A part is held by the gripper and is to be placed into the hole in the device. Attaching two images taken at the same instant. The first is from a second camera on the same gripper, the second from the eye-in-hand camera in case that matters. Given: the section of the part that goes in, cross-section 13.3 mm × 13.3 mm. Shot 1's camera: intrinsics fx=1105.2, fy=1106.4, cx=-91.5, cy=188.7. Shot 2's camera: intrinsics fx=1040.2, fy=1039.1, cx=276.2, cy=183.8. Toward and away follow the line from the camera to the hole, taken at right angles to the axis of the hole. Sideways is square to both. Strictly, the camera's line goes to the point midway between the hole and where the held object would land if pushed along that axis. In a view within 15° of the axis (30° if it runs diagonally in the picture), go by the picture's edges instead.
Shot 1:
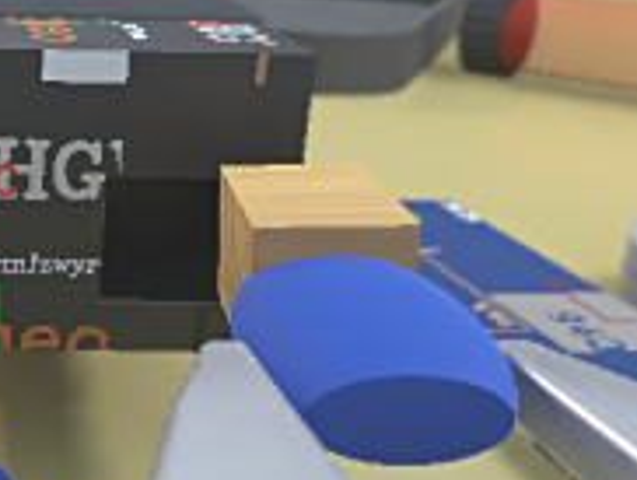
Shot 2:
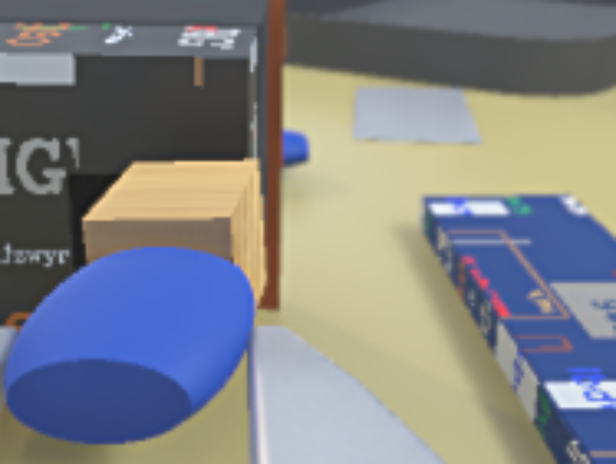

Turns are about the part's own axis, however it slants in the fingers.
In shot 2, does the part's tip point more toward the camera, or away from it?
away
